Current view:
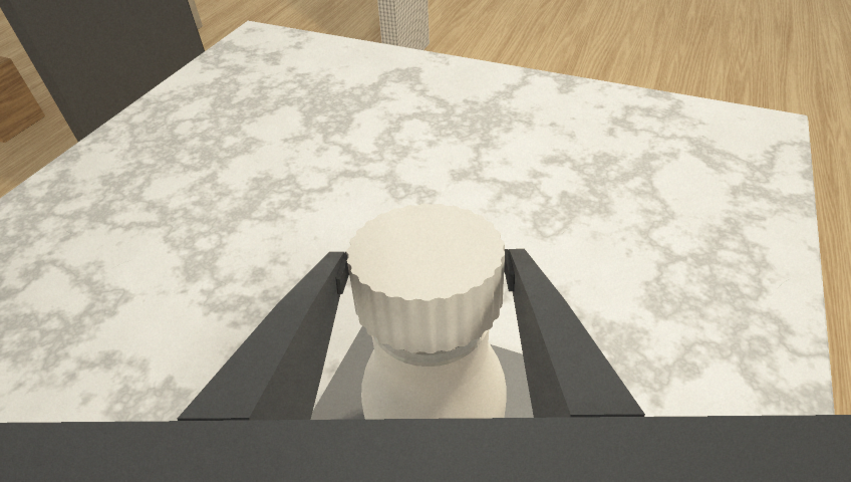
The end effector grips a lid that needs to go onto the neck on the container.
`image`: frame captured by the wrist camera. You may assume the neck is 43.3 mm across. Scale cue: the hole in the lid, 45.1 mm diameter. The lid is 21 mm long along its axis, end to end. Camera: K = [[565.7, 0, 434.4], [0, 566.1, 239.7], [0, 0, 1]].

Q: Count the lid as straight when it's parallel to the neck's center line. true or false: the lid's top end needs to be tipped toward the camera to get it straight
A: true

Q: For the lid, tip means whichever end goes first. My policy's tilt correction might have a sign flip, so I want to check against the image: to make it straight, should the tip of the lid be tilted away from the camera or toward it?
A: The tip should be tilted away from the camera.

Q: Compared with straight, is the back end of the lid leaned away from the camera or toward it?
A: Away from the camera

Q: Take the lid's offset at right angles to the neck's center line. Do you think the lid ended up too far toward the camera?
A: Yes

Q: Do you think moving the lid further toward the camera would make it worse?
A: Yes

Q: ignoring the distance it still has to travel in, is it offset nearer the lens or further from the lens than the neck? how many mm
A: nearer the lens, 5.3 mm
